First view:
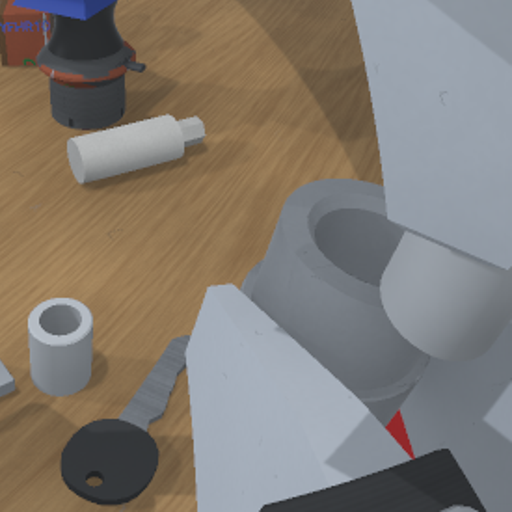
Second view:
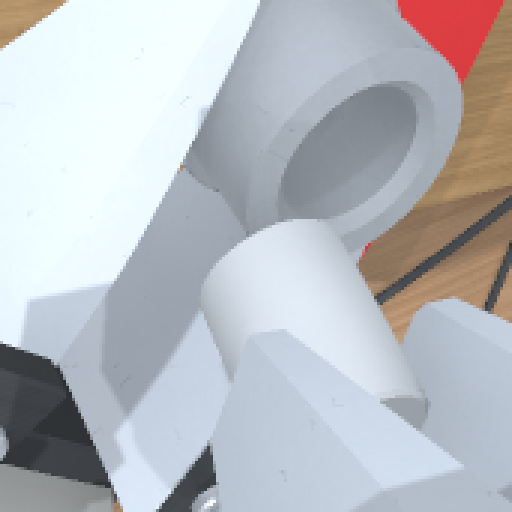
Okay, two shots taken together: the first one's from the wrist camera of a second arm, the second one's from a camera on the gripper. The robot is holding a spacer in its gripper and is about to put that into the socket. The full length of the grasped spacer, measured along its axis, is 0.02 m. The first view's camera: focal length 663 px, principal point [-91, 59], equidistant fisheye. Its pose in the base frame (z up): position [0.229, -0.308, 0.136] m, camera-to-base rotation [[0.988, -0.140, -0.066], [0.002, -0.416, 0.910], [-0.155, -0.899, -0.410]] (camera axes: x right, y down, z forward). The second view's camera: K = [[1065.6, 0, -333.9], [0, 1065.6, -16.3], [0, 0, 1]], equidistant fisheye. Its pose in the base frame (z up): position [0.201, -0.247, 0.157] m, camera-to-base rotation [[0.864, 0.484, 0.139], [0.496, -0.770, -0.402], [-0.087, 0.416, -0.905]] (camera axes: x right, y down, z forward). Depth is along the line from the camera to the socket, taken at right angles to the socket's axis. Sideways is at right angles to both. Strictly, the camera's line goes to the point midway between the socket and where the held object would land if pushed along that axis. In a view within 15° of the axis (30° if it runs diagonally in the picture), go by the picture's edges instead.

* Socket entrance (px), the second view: [359, 163]
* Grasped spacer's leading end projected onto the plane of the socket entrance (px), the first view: [434, 314]
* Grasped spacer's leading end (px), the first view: [440, 304]
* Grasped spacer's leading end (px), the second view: [271, 276]
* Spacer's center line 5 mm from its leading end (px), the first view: [462, 269]
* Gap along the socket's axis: 0.1 cm

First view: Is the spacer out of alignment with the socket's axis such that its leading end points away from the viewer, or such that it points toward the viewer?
Away

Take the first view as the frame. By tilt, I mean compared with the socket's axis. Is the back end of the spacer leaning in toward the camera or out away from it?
toward

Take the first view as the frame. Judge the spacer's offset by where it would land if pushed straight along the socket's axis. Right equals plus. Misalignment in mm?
10 mm

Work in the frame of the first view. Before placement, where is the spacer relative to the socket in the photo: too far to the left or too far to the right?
It's too far to the right.

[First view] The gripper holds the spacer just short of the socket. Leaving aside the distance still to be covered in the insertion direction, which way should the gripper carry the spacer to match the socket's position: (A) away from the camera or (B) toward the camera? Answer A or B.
A

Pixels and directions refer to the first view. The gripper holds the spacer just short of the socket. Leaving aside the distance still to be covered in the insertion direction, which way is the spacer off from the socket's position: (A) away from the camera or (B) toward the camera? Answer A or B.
B
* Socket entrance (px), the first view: [376, 237]

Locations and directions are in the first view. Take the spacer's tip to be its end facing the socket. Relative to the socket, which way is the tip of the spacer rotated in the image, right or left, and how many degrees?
Left, 2.6 degrees
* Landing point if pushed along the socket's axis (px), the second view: [264, 265]
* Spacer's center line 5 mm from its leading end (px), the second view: [290, 315]
